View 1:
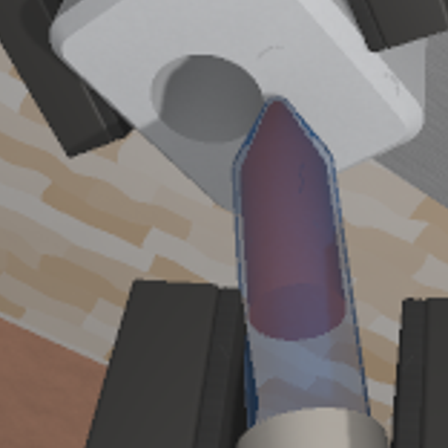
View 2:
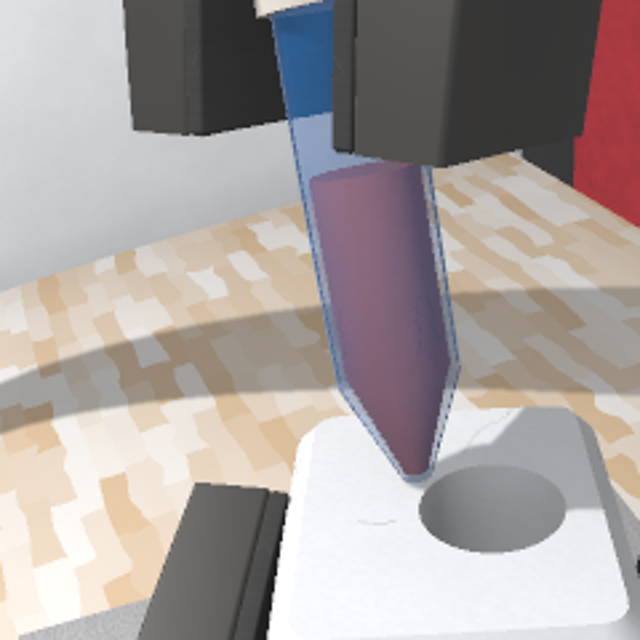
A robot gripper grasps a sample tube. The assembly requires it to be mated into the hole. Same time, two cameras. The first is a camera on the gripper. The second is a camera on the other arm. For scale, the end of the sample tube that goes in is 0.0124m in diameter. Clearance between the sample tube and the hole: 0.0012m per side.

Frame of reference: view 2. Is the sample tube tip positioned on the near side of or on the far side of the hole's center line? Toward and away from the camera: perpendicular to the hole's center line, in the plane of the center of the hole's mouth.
far side
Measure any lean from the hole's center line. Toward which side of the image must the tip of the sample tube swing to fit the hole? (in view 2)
Left
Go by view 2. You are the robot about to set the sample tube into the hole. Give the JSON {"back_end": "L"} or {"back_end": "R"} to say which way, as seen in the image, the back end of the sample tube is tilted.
{"back_end": "L"}
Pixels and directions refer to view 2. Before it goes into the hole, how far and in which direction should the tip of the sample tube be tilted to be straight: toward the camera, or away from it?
9.2° away from the camera
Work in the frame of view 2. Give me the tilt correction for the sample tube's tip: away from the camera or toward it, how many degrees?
Away from the camera, 9.2°
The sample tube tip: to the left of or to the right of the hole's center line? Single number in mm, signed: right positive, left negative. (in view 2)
-7.6
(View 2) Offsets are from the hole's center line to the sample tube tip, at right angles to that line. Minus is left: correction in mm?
7.6 mm
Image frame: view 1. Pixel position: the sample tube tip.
(276, 104)
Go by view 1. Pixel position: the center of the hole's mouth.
(206, 100)
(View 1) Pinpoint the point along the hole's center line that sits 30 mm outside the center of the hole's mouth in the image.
(161, 278)
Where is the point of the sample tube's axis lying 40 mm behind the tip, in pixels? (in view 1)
(304, 375)
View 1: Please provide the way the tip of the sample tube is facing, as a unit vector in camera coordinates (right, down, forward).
[-0.13, -0.80, 0.59]
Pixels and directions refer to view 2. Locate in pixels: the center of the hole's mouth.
(492, 506)
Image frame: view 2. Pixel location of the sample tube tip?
(417, 476)
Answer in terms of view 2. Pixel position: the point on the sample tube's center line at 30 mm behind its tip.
(367, 191)
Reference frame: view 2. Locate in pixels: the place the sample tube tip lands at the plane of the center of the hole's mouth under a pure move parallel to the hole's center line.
(417, 479)
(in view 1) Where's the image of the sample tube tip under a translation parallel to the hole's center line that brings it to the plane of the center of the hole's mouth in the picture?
(277, 102)
